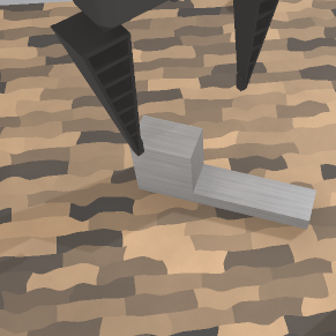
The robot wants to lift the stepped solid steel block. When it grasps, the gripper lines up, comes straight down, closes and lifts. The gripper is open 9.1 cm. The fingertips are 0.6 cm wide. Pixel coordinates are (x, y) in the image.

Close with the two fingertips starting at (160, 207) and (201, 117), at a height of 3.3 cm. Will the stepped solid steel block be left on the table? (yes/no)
no
